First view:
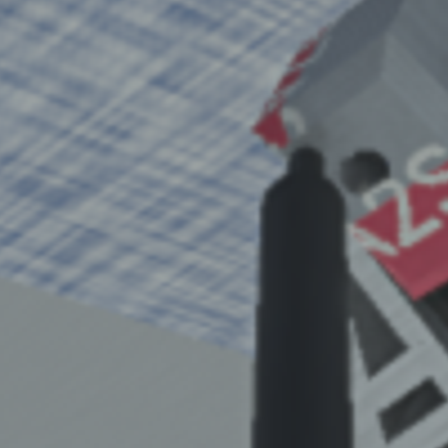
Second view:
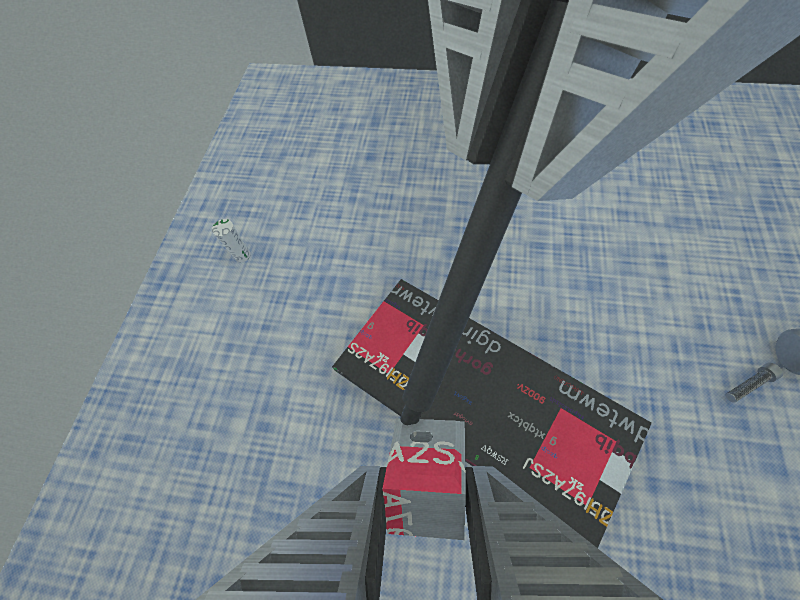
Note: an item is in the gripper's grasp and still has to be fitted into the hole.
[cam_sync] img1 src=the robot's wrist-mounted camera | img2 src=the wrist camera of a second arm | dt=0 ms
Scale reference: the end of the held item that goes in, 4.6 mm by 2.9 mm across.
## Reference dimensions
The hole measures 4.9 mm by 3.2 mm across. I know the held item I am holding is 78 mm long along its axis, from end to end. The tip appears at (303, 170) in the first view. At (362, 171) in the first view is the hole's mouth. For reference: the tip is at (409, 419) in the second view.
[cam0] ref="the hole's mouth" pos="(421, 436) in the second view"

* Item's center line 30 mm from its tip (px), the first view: (302, 382)
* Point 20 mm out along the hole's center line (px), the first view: (286, 331)
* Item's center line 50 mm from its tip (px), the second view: (490, 217)
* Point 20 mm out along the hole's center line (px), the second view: (418, 360)
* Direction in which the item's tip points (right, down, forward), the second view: [-0.25, 0.80, 0.55]
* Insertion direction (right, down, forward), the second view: [0.05, 0.89, 0.45]
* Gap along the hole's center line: 1.6 mm
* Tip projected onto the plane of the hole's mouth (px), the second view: (409, 425)
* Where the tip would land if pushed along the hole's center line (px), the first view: (309, 159)
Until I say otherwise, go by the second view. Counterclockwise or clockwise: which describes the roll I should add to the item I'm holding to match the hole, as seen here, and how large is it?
Clockwise, 31°.
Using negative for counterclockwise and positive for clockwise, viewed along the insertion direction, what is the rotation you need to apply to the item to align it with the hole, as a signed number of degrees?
+31°
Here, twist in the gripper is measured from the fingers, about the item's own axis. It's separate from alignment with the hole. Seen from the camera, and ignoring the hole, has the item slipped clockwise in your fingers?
Yes
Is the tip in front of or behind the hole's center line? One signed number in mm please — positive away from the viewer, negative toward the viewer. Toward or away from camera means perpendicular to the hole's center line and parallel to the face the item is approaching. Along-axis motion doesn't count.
3.7
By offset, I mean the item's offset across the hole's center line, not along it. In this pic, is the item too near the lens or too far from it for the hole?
Too far
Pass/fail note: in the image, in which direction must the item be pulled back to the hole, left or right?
Right
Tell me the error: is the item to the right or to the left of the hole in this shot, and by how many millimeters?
To the left, 2.4 millimeters
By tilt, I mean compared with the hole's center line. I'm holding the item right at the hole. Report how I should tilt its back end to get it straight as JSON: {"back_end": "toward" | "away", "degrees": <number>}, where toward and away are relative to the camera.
{"back_end": "away", "degrees": 8}
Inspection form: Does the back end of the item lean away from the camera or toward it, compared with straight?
The back end leans 8° toward the camera.
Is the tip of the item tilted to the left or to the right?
The tip is tilted to the left.
